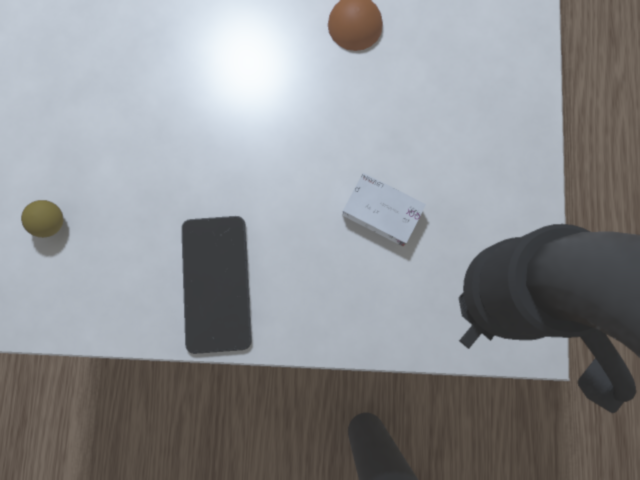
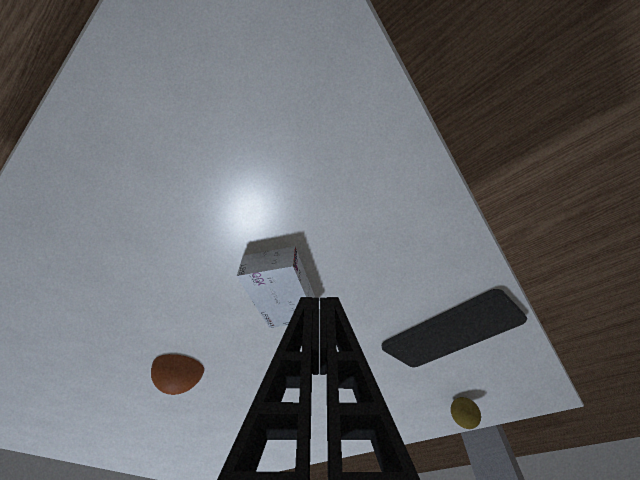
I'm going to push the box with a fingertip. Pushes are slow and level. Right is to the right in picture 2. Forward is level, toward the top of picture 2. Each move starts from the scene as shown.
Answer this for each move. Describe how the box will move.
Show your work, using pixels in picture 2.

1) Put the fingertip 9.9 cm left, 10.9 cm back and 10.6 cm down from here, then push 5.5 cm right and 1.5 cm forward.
Center of mass: (281, 289)
Path: (211, 287) to (270, 276)
Looking along the push, its line passes 2.6 cm left of the center of mass.
Pushing on the left turns it clockwise.
Answer: It slides, and turns clockwise by about 35° (seen from above).

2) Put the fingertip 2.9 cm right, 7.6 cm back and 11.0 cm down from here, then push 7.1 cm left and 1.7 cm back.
Center of mass: (281, 289)
Path: (353, 258) to (273, 272)
Looking along the push, its line passes 2.6 cm right of the center of mass.
Pushing on the right turns it counterclockwise.
Answer: It slides, and turns counterclockwise by about 35° (seen from above).
